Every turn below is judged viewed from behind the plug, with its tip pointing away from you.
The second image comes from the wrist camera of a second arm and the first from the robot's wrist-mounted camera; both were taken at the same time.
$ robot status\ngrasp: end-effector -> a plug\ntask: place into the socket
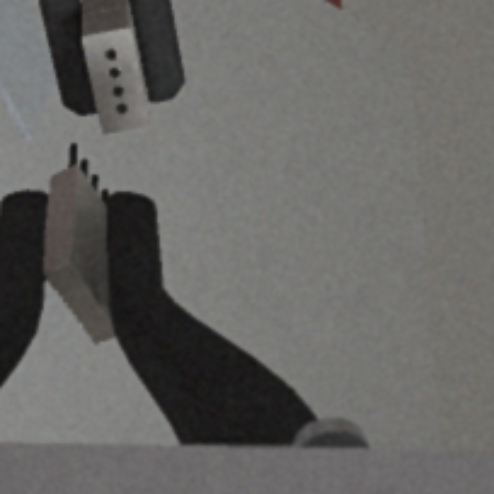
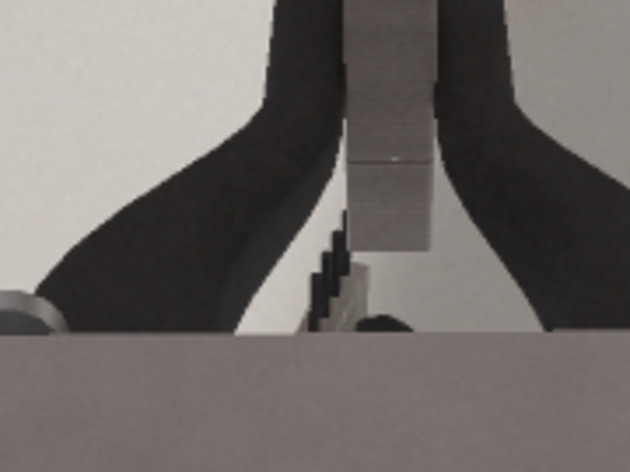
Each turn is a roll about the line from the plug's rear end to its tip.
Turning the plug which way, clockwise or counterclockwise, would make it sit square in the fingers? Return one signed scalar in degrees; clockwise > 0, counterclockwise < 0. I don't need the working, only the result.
+31

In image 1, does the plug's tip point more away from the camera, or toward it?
Away

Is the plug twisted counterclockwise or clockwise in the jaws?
Counterclockwise
